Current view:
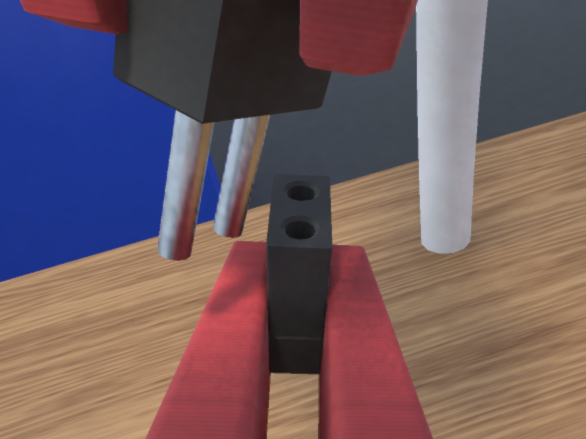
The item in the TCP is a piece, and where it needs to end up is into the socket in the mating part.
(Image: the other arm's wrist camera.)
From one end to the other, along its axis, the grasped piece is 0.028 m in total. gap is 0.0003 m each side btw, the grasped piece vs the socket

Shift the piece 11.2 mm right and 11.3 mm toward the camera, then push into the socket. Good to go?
Not yet. That move goes the wrong way. Swing the piece's back end 14.5° left and 8.5° toward the camera, pivoting on its tip. Twist it 33.3° counterclockwise, as seen from its back end. Shift the piece 11.2 mm right and 11.3 mm away from the camera. Then push it straight in.
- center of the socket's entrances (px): (300, 208)
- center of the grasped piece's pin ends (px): (202, 240)
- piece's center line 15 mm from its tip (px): (230, 92)
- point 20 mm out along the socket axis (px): (306, 38)
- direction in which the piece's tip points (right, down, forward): [-0.29, 0.79, 0.54]
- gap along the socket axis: 4.1 mm
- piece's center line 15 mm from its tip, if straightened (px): (182, 94)
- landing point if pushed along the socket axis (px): (206, 270)
